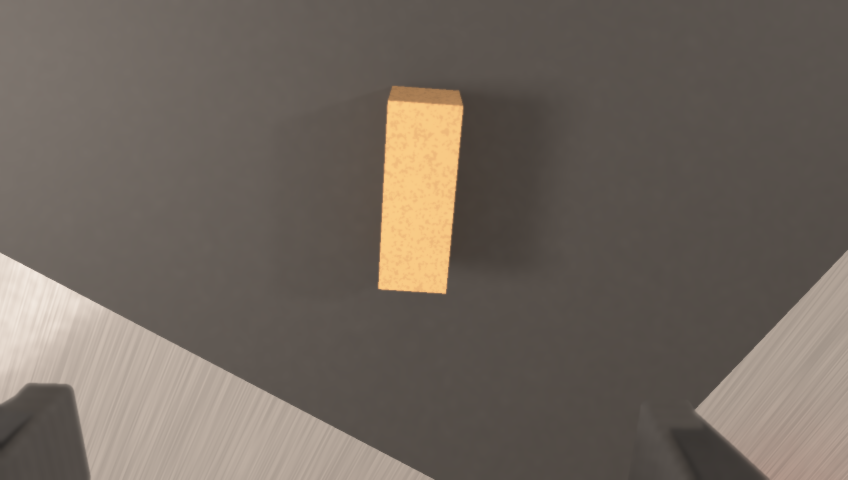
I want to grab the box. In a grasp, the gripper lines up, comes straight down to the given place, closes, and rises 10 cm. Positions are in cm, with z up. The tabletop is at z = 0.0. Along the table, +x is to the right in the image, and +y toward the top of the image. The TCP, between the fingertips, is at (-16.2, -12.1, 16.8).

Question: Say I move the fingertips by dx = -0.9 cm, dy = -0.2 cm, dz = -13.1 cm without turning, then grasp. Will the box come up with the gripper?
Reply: No.

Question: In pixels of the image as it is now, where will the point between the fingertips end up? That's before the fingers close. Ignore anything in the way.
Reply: (369, 208)

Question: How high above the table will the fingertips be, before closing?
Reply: 3.7 cm
